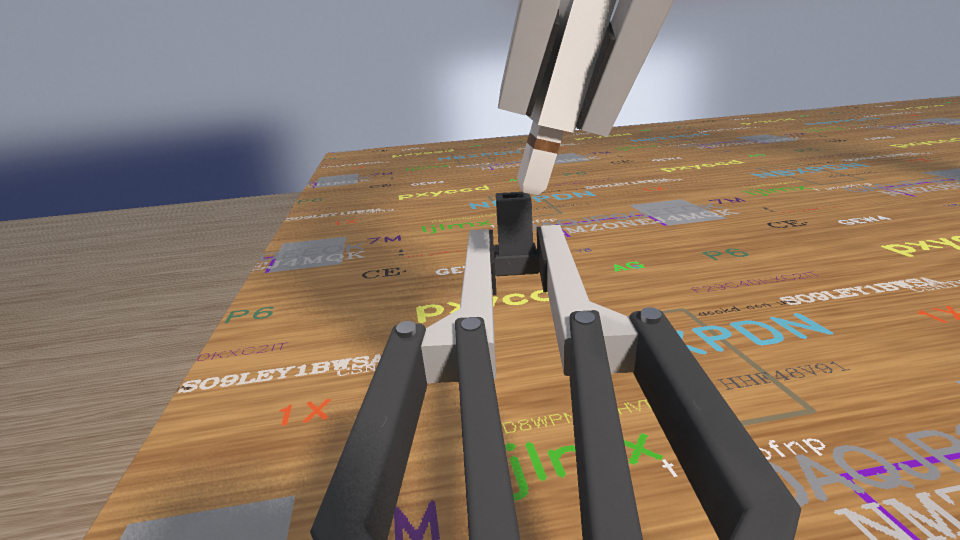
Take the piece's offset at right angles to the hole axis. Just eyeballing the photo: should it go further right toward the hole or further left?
It should go further left.
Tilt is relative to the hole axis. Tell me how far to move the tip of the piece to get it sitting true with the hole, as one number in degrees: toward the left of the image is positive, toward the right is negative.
-18.0°
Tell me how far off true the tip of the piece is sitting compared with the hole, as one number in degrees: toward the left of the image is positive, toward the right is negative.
18.0°
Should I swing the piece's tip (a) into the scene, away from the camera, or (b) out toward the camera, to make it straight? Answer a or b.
b
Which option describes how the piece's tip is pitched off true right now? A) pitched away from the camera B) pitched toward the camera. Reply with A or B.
A
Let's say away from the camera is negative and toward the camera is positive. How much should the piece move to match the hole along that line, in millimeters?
-37 mm
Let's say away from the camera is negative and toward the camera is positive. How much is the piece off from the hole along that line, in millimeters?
+37 mm
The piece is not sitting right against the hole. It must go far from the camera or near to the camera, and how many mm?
Far from the camera, by 37 mm.
